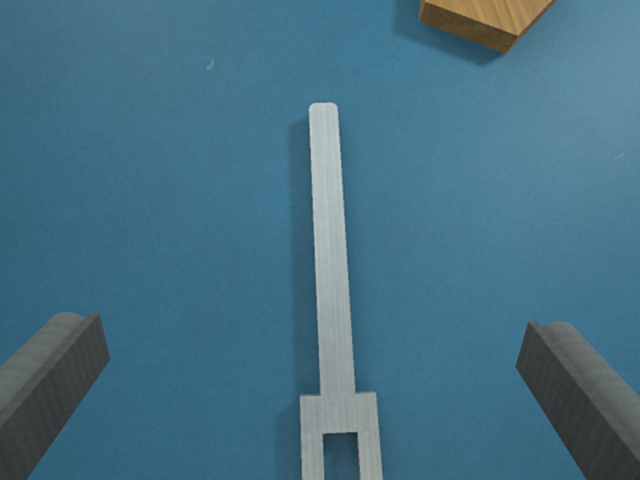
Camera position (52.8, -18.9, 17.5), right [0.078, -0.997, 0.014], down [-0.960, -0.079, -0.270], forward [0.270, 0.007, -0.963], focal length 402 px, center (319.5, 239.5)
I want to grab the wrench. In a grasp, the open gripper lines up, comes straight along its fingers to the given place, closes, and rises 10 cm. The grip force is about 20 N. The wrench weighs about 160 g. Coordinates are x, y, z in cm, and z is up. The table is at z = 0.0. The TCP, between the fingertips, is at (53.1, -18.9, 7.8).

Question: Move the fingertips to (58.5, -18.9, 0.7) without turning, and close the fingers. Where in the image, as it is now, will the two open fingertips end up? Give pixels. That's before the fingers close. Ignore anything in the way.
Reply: (216, 216) and (435, 220)

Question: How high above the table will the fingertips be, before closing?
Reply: 0.7 cm

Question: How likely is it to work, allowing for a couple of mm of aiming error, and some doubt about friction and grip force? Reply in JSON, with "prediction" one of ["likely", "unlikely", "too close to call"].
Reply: {"prediction": "likely"}
